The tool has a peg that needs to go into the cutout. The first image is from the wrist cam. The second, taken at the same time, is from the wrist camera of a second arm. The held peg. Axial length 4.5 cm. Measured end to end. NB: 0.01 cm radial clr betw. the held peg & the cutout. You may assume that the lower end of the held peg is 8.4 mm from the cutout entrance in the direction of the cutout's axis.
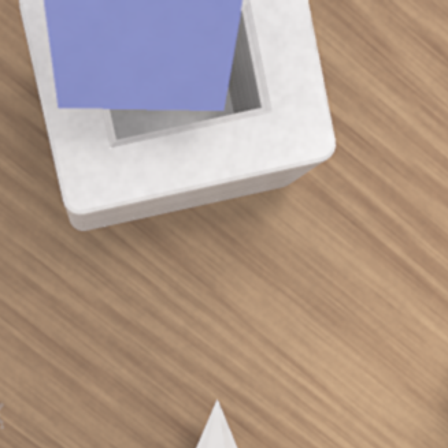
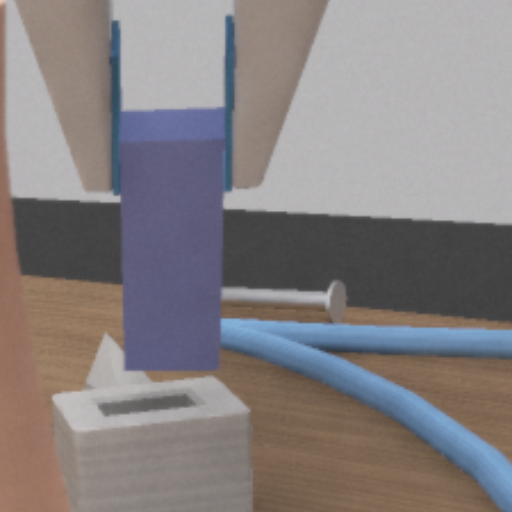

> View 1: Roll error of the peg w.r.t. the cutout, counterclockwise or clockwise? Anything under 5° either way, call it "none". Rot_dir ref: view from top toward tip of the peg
Clockwise

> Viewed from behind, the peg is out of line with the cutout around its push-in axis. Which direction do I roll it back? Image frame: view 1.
Counterclockwise

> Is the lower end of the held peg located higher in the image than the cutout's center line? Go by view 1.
No

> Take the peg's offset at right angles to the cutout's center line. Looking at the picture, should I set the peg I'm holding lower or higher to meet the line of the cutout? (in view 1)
higher

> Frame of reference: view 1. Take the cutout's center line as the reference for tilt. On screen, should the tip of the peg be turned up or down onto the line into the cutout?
up

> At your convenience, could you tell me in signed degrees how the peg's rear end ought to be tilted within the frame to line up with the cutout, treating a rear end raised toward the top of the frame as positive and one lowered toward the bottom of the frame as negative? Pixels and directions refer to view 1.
-21°

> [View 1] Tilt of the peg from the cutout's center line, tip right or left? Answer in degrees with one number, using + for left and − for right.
-2

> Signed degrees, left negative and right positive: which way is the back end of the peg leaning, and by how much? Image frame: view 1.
-2°

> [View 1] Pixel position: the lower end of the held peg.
[141, 64]

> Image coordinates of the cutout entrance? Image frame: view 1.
[179, 73]

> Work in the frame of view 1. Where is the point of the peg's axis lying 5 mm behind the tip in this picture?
[142, 31]

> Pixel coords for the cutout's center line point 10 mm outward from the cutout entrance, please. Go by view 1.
[188, 47]

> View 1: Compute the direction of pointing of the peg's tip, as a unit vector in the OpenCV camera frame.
[0.00, 0.27, 0.96]

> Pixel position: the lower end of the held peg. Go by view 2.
[171, 353]

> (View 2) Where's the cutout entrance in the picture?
[147, 401]

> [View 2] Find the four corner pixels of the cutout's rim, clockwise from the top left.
[96, 399], [186, 389], [201, 404], [107, 414]

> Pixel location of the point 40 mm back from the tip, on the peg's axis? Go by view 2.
[172, 154]

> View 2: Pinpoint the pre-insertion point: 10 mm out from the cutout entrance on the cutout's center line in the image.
[145, 347]

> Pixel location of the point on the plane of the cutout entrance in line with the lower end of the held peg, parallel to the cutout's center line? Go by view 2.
[173, 398]

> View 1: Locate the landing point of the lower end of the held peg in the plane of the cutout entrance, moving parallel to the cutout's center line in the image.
[138, 84]
